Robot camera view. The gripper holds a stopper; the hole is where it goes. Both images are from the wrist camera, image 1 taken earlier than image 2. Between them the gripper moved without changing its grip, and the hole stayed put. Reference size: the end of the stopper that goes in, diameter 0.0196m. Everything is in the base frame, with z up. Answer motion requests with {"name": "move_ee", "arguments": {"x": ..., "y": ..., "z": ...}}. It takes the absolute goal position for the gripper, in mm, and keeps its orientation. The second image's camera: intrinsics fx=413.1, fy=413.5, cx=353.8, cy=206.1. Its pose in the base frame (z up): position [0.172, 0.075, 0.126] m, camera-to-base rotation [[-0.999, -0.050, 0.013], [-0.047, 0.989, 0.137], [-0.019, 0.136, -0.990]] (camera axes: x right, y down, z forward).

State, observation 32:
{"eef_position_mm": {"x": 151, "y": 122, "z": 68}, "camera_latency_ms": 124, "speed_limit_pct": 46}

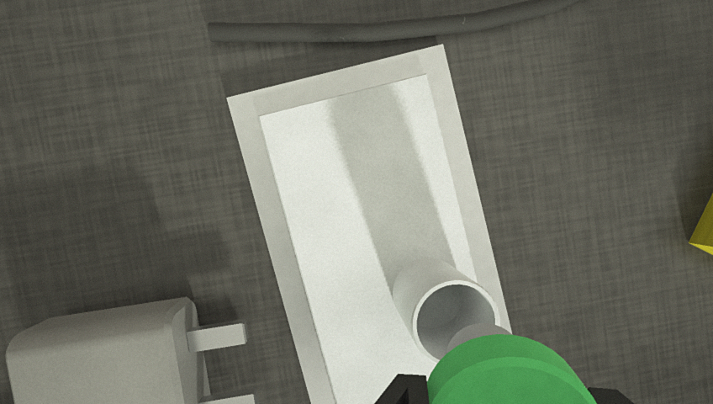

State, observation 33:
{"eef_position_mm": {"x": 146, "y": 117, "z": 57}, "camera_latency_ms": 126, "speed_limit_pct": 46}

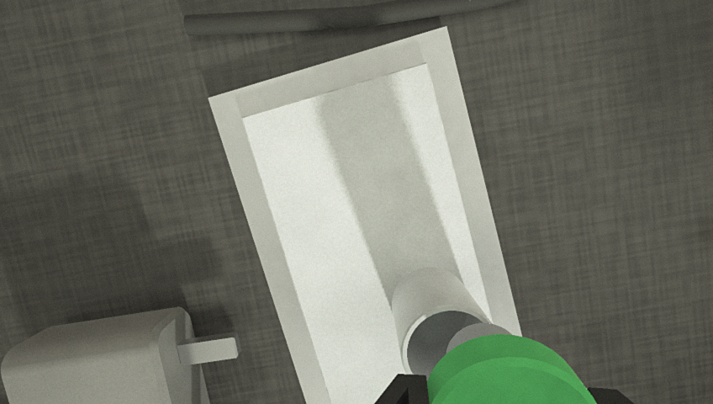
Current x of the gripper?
146

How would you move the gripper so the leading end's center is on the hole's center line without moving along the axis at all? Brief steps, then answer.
Now at {"x": 146, "y": 117, "z": 57}
Move by {"x": 6, "y": 1, "z": 0}
x: 146 + 6 = 152
y: 117 + 1 = 118
z: 57 + 0 = 57
Answer: {"name": "move_ee", "arguments": {"x": 152, "y": 118, "z": 57}}

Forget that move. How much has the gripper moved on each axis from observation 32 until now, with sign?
{"x": -5, "y": -5, "z": -11}
